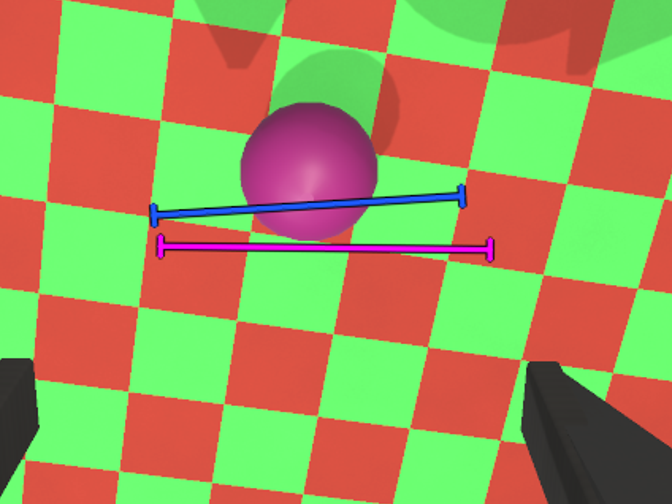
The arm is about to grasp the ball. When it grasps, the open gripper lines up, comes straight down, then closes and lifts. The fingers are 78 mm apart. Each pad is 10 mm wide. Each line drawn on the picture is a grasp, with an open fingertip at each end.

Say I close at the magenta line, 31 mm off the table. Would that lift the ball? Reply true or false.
false
